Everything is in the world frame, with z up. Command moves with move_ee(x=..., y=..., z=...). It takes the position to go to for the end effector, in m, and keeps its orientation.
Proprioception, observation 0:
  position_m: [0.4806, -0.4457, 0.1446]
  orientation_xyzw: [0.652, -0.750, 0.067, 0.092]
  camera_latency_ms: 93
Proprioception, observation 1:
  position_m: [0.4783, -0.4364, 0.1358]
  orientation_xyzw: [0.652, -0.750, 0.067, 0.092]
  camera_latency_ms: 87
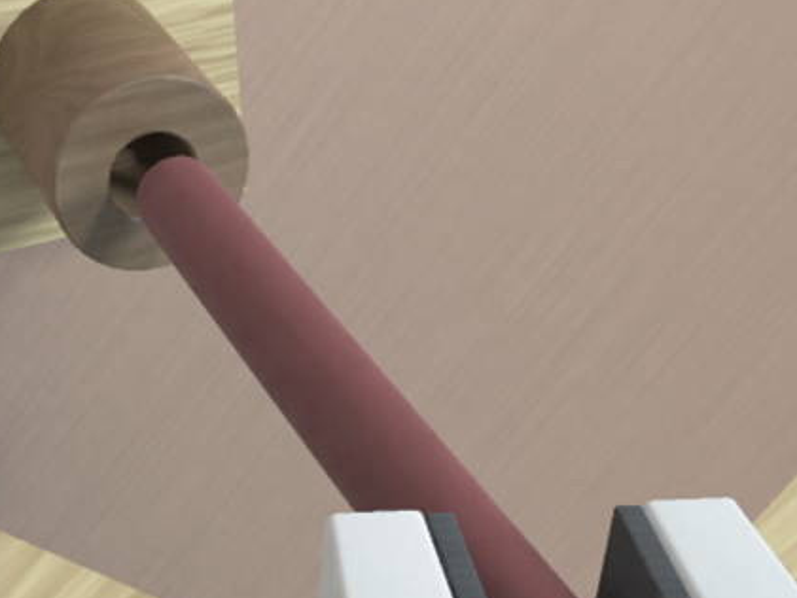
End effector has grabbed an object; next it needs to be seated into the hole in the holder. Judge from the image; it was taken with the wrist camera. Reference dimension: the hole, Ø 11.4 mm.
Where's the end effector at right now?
[0.4783, -0.4364, 0.1358]
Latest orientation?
[0.652, -0.750, 0.067, 0.092]
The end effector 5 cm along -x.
move_ee(x=0.4283, y=-0.4364, z=0.1358)
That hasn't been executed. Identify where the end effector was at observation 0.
[0.4806, -0.4457, 0.1446]
